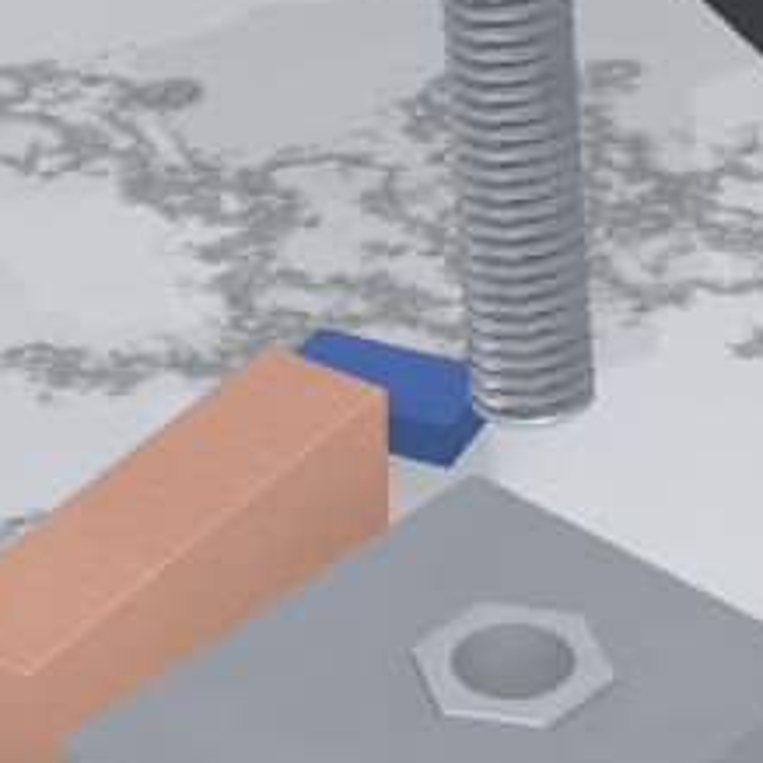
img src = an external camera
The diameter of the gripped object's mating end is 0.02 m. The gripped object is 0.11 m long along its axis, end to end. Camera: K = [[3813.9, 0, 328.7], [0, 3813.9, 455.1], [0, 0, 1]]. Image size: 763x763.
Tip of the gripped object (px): [532, 399]
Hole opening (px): [513, 660]
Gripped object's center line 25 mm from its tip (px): [523, 256]
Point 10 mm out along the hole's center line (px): [512, 612]
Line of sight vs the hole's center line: 52.0°
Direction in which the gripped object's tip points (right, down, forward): [0.08, 0.87, 0.49]
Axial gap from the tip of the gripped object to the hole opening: 5.26 cm
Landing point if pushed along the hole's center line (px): [533, 666]
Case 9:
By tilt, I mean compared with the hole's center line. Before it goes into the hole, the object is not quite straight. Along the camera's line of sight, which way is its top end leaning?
Away from the camera
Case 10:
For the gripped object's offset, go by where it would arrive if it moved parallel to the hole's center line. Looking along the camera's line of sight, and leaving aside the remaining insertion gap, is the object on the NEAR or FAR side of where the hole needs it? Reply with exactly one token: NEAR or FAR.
NEAR
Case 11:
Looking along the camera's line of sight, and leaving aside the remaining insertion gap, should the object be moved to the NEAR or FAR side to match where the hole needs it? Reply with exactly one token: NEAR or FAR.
FAR
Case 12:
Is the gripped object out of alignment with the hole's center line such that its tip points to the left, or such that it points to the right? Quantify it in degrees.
3.1° right
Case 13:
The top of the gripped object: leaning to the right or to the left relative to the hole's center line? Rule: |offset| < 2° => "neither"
Left
